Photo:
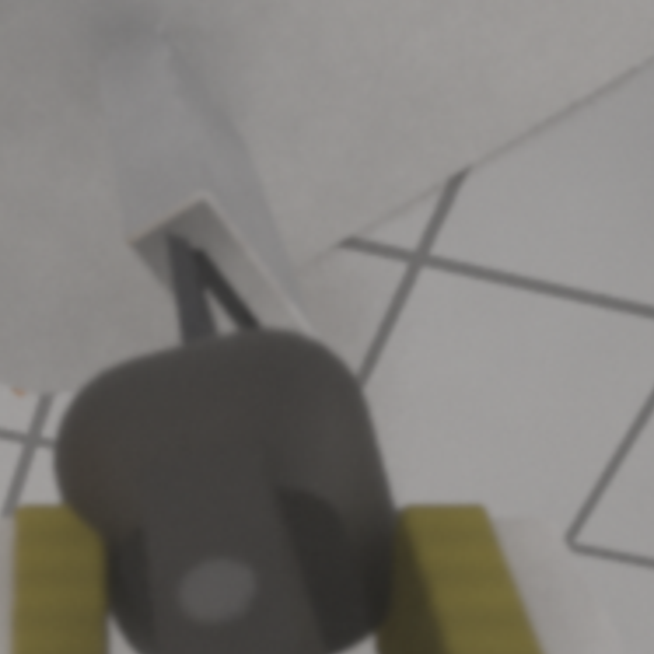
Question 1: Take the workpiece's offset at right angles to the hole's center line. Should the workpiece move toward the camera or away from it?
away
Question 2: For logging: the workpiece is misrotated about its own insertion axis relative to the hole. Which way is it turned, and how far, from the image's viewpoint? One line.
clockwise 17 degrees
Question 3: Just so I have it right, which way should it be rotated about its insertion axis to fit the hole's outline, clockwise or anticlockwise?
Anticlockwise
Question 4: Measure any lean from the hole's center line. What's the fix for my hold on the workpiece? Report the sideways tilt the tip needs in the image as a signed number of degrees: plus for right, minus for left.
-2°
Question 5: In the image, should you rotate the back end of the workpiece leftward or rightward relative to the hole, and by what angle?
Rightward, 2°
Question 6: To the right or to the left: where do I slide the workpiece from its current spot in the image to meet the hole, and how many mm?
To the right, 2.1 mm
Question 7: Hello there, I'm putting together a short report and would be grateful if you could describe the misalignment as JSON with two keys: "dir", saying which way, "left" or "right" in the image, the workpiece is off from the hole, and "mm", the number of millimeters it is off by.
{"dir": "left", "mm": 2.1}
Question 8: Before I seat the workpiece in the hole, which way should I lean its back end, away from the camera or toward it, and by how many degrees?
Toward the camera, by 2 degrees.
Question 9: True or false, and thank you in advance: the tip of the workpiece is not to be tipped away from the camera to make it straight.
False
